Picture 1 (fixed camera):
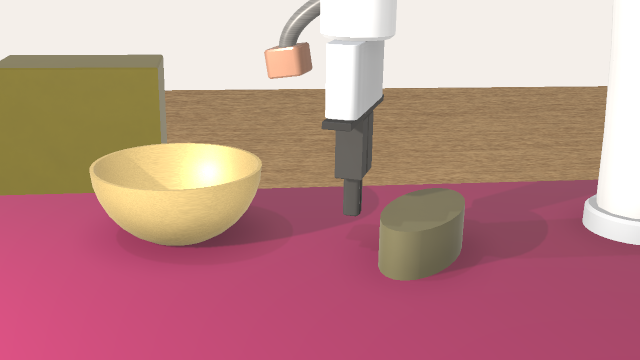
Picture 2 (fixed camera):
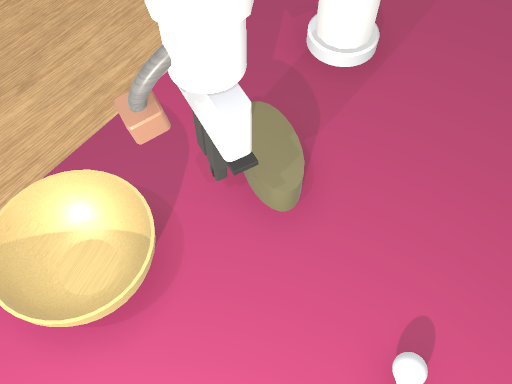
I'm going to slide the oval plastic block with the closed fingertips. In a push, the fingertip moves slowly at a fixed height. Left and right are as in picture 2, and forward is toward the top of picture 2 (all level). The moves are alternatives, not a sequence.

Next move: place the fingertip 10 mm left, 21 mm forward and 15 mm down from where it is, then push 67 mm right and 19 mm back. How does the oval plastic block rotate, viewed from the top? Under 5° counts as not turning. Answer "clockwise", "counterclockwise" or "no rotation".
counterclockwise

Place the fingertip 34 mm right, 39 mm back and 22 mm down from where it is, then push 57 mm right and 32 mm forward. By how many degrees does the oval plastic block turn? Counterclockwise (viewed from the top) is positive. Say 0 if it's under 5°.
43

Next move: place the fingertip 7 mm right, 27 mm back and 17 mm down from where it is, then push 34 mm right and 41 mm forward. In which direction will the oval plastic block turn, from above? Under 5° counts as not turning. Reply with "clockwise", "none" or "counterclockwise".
none

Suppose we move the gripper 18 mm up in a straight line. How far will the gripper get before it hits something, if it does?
All the way

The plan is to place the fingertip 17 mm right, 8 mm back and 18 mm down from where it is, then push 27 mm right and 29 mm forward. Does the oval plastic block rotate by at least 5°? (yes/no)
no

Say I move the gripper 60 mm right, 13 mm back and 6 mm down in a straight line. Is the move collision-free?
No.

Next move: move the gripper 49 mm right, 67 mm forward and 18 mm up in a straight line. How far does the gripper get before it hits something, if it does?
About 27 mm
